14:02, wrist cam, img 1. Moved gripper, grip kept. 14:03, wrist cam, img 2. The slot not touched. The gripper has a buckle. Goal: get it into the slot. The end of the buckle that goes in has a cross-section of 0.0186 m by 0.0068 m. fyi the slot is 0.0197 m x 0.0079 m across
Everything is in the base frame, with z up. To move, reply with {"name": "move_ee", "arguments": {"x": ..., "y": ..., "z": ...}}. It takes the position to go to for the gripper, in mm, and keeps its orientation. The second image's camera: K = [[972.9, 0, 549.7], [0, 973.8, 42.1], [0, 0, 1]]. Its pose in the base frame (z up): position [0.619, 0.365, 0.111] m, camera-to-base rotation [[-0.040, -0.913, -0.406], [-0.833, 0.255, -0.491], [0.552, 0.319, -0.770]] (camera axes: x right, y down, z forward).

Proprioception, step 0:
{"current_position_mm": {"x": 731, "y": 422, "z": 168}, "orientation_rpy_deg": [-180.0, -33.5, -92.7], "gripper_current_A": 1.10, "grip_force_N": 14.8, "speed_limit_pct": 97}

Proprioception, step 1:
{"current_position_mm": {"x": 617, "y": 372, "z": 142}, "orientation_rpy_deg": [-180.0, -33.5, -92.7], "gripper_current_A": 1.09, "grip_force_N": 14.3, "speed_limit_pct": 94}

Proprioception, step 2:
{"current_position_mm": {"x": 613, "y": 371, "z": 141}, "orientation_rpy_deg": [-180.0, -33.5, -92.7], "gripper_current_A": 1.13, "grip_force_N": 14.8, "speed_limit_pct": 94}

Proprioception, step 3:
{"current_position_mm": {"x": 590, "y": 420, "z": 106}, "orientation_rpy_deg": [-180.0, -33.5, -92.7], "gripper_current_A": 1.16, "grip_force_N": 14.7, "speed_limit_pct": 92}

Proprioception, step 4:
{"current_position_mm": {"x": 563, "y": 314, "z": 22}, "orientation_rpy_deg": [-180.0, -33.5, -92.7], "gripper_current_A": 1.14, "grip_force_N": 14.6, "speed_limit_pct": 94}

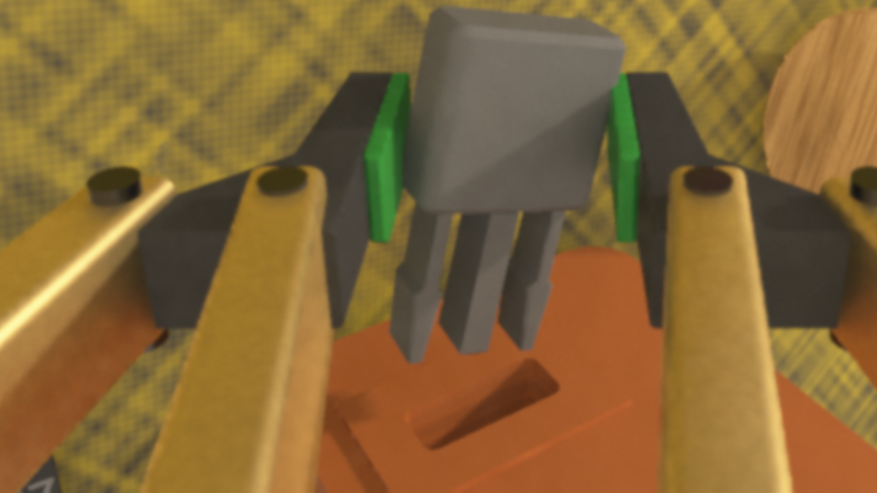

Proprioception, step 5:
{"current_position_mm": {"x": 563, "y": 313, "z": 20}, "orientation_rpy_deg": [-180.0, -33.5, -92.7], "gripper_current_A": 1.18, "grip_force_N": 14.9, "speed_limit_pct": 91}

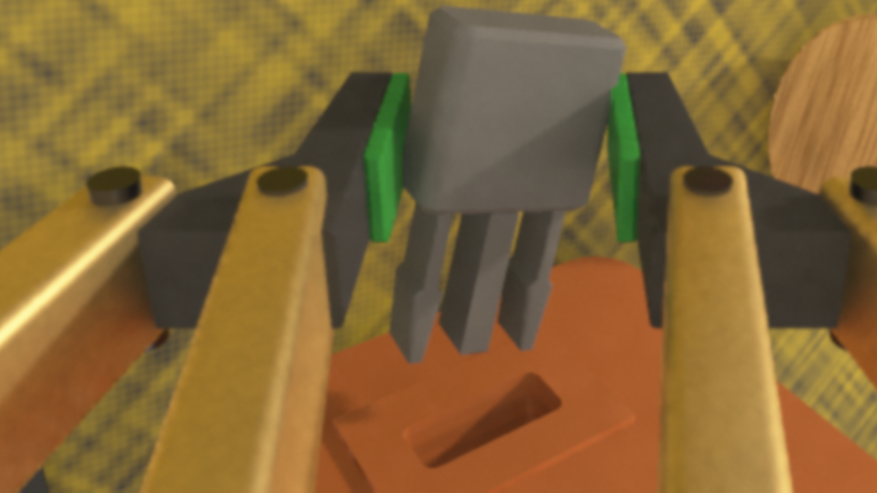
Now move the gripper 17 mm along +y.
{"name": "move_ee", "arguments": {"x": 563, "y": 330, "z": 20}}
